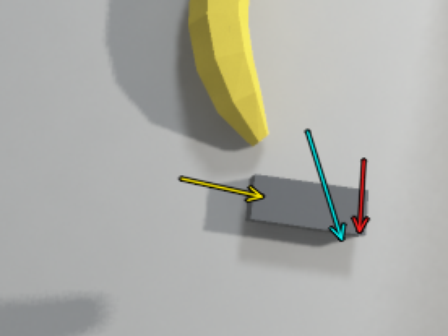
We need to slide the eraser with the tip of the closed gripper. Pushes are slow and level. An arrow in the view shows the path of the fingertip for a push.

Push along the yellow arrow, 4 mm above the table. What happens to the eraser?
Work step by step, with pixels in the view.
The push goes from (181, 178) to (261, 196).
In the view, it goes mostly right.
The center of mass is at (305, 205).
The push's line passes through the center of mass.
Pushing right, through the center of mass, slides it with almost no turn.
Answer: It slides along with almost no turn.
